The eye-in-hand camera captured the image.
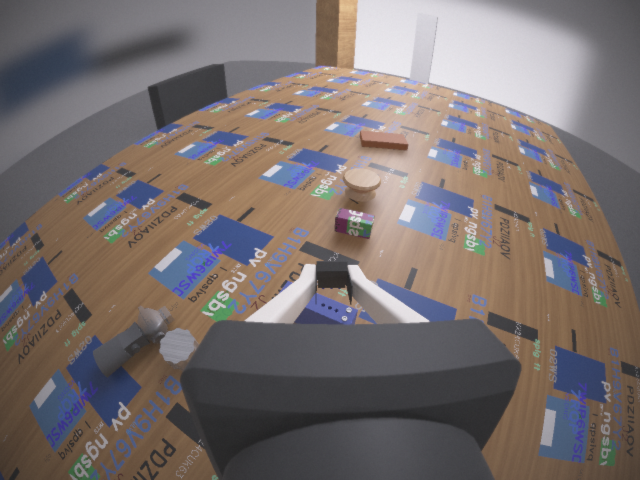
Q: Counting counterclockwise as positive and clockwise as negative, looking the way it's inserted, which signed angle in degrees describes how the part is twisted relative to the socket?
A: 26°
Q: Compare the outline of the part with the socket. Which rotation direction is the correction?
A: Clockwise
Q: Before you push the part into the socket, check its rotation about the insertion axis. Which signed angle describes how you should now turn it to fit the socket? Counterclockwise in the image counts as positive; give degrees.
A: -26°
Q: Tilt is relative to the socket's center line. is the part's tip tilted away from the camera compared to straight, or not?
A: yes
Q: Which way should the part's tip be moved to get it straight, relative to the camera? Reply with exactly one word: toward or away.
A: toward
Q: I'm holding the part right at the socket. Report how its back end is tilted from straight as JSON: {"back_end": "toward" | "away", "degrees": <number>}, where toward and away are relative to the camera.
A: {"back_end": "toward", "degrees": 16}
